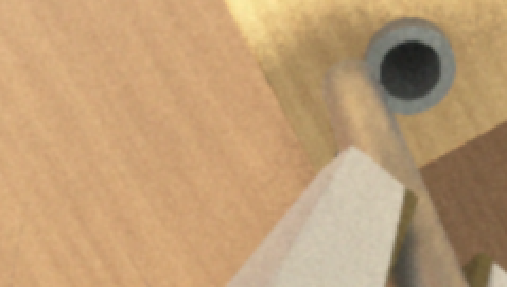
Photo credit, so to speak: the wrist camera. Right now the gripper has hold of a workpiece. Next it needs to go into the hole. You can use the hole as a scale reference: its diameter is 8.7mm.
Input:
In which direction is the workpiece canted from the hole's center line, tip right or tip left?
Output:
left
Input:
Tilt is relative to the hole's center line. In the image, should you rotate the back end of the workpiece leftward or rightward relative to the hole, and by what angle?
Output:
Leftward, 7°
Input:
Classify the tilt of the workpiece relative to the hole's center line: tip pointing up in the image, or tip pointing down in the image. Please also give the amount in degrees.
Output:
up, 6°
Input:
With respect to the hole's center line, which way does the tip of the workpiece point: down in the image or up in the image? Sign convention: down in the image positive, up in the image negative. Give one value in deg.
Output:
-6
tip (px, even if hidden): (348, 82)
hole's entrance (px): (410, 70)
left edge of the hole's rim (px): (379, 73)
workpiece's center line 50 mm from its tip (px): (415, 261)
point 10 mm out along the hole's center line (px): (415, 89)
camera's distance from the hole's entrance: 17.7 cm
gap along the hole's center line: 1.5 mm
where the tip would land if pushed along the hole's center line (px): (348, 79)
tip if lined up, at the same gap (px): (411, 73)
